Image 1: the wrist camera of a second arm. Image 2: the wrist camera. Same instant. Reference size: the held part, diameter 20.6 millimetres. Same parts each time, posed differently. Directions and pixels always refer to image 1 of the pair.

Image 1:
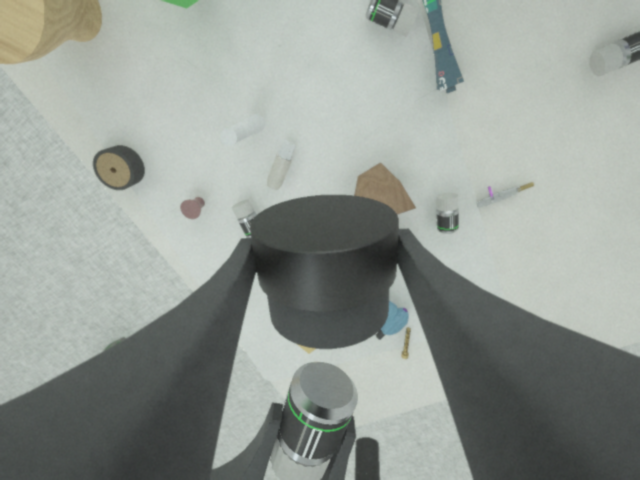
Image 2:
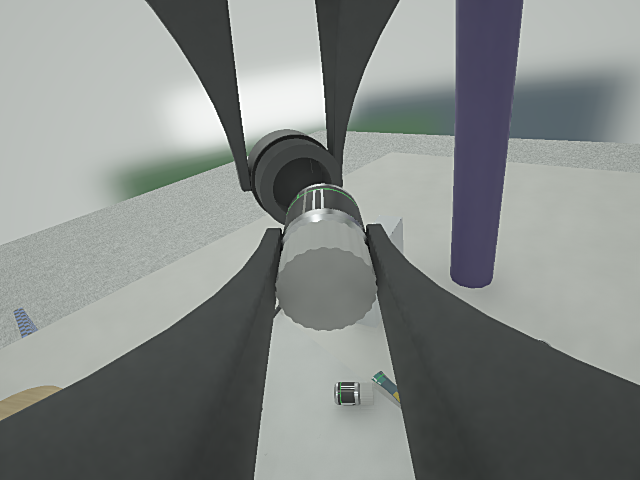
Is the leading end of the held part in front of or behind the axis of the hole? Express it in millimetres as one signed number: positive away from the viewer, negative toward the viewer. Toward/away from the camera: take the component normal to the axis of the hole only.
-0.3

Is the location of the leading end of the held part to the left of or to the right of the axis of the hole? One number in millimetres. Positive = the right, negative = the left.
-2.0

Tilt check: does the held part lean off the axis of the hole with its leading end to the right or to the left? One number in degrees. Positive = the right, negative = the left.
+18.3

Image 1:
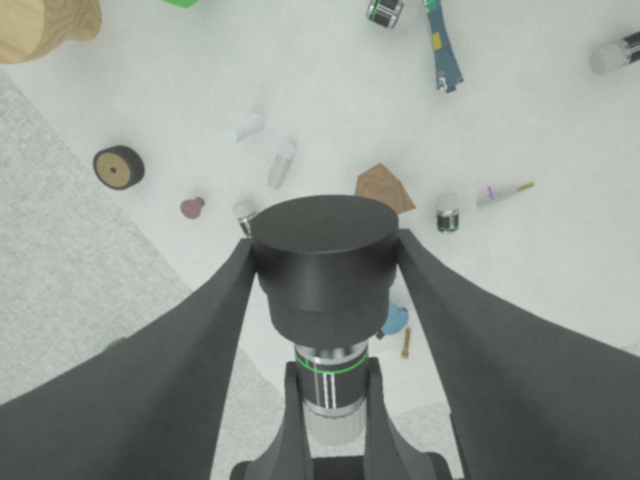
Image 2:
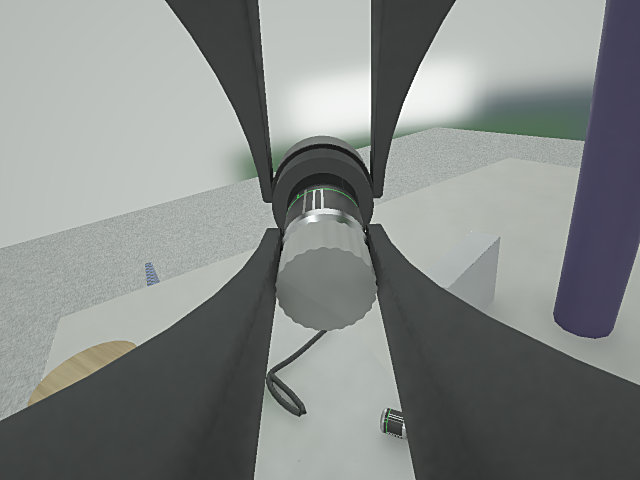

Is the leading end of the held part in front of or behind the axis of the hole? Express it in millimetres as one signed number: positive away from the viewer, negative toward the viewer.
0.0

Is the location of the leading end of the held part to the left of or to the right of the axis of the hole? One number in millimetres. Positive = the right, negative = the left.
0.0

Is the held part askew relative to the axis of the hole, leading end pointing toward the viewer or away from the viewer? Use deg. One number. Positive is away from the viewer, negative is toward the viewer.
0.0

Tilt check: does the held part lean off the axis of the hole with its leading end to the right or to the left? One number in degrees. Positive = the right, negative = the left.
0.0

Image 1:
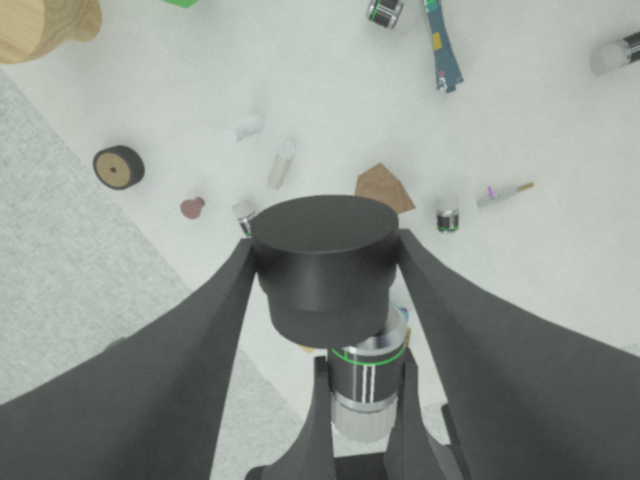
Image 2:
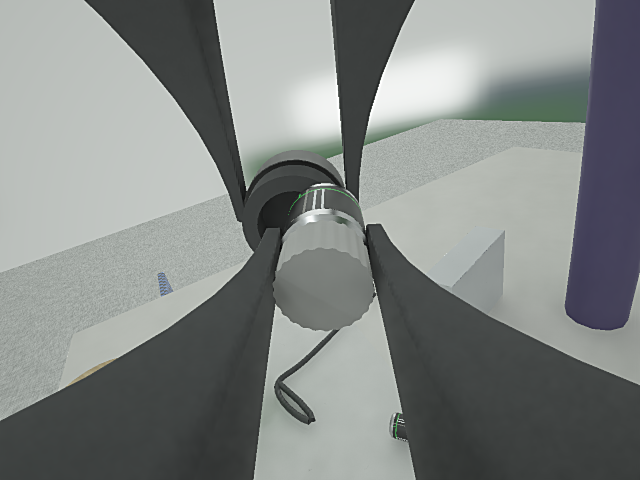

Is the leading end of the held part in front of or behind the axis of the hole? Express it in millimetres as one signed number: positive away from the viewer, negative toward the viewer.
-2.2

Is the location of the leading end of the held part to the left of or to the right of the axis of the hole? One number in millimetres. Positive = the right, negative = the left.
+9.6

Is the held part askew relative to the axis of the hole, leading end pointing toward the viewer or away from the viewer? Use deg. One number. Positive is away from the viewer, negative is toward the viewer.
0.0

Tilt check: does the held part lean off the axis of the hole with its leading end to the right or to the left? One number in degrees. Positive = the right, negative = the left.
+1.8

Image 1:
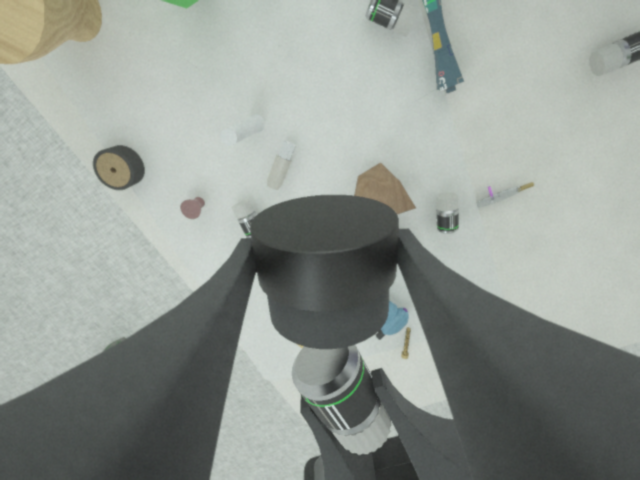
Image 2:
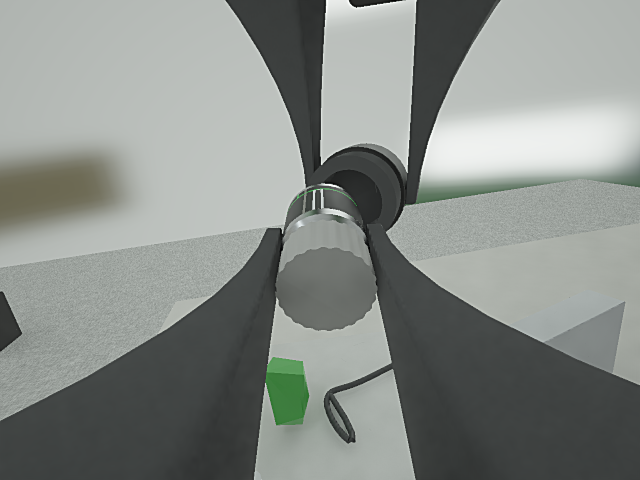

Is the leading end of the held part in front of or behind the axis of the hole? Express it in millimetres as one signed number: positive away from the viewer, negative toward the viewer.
-0.3

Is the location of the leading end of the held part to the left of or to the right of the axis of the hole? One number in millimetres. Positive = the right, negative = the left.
-3.0

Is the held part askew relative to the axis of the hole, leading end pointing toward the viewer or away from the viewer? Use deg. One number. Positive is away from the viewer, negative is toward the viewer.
-6.6

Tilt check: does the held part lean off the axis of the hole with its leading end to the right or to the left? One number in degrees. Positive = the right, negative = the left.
-19.7

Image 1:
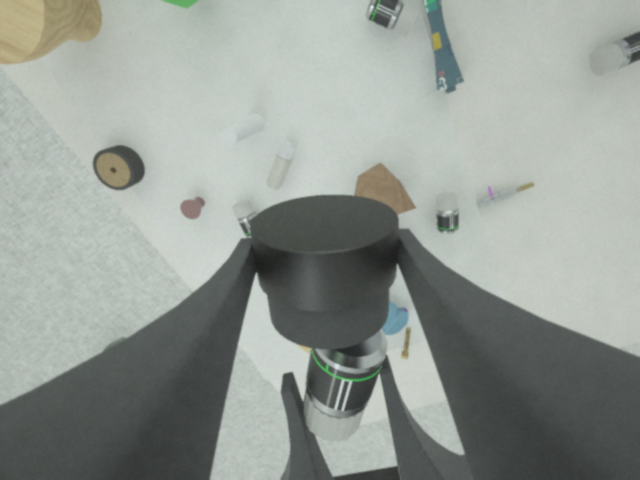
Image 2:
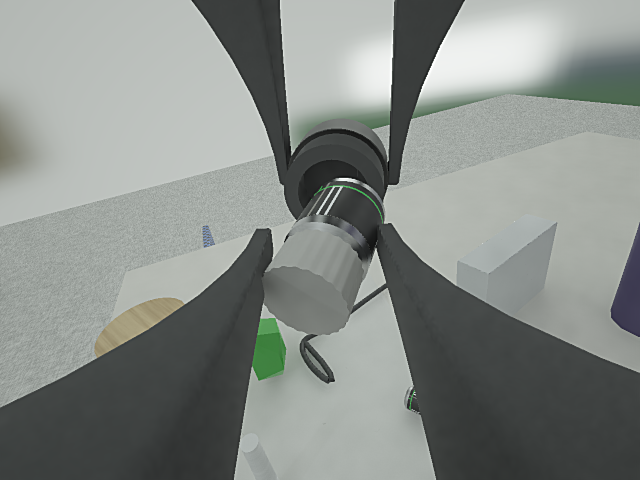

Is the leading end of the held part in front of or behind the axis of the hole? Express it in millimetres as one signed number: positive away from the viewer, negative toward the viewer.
+0.2

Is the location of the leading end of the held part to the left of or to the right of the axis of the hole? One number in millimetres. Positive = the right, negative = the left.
+5.9

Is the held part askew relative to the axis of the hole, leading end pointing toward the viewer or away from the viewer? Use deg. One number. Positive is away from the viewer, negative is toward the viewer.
-5.0

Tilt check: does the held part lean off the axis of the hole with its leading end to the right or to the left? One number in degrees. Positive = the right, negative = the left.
+11.2

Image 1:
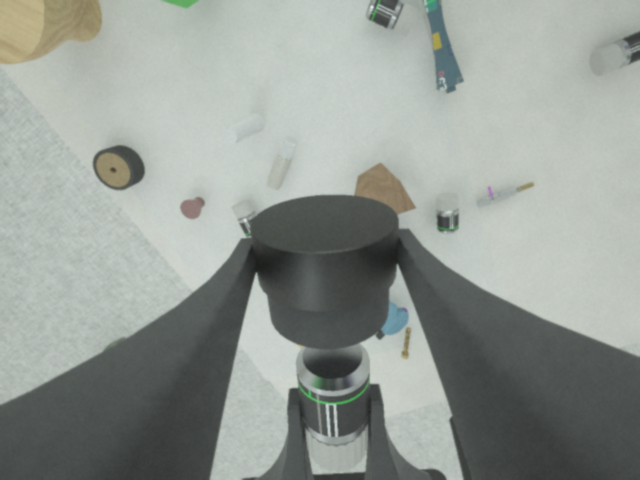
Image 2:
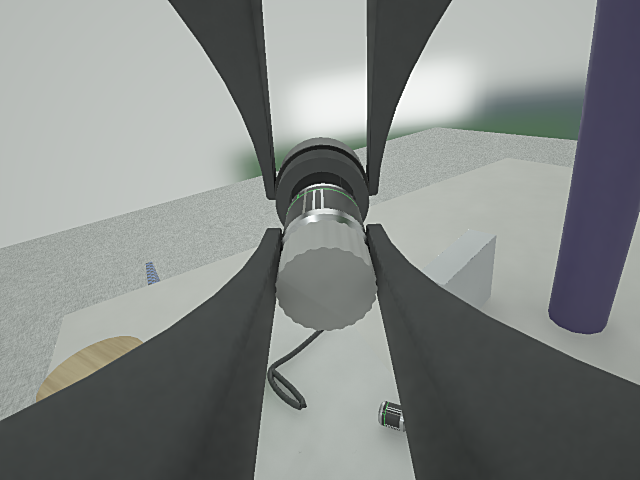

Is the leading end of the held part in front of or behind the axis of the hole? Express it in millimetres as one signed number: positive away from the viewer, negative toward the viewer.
-2.1

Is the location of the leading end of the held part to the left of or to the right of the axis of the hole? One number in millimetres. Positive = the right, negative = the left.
+0.1

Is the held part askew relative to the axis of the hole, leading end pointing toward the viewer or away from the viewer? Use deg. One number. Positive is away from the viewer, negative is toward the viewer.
0.0

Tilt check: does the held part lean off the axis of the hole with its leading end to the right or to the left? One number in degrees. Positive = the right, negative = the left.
0.0
